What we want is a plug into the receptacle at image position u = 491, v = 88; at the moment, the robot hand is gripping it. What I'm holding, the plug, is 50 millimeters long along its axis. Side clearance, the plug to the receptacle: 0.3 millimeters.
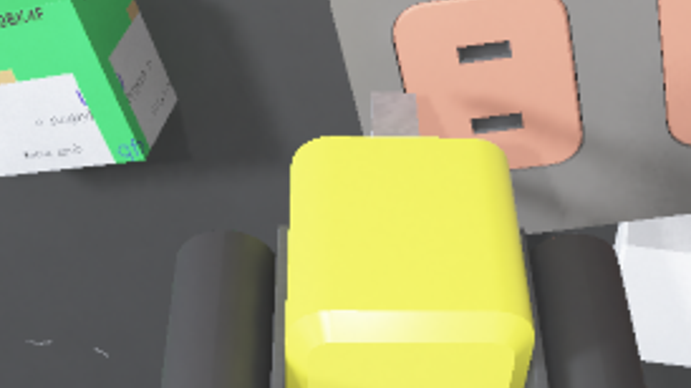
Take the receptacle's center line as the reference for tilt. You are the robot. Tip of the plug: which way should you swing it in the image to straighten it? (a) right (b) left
a
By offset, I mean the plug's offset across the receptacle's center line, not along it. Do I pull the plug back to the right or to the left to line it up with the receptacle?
right
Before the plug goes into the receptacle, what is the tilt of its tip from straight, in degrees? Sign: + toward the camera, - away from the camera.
+5°
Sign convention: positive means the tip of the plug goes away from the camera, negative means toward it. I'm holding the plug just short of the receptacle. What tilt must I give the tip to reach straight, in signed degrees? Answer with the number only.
5
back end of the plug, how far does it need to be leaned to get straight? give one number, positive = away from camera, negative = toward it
-5°
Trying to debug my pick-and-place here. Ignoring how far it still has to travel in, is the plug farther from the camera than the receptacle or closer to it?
Farther
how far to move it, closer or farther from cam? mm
closer, 4 mm
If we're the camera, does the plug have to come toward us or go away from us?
toward us
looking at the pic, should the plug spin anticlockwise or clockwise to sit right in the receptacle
anticlockwise
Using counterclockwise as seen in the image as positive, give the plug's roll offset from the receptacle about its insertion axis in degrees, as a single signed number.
-14
